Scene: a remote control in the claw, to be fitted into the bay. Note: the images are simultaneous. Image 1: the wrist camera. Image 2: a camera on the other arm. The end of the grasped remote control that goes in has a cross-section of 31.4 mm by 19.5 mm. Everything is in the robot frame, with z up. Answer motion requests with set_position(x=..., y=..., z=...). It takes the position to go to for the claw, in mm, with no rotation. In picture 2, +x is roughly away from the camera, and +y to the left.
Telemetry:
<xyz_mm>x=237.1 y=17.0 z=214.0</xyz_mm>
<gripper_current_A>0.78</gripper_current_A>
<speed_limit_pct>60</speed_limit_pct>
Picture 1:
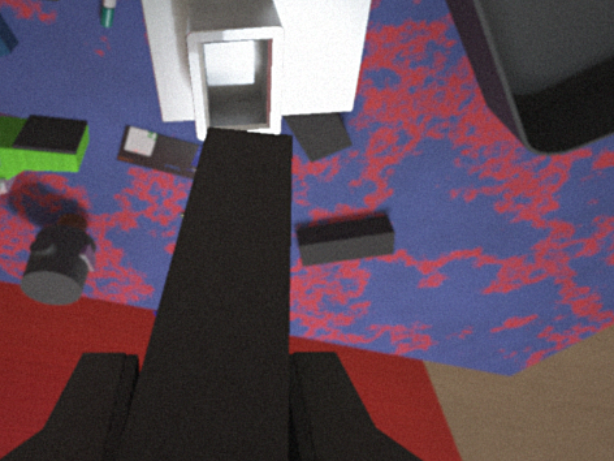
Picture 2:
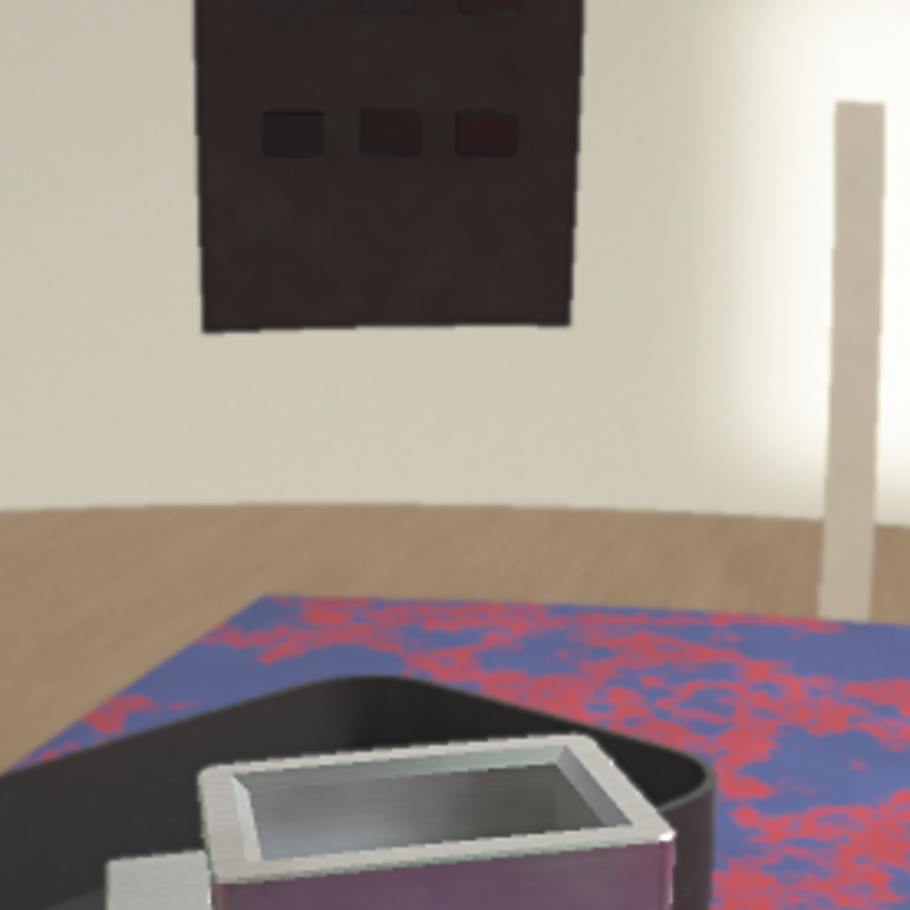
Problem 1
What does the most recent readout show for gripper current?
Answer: 0.78 A
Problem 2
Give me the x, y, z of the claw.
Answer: x=237.1 y=17.0 z=214.0
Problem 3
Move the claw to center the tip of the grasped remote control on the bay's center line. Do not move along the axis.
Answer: set_position(x=237.6, y=14.5, z=214.0)
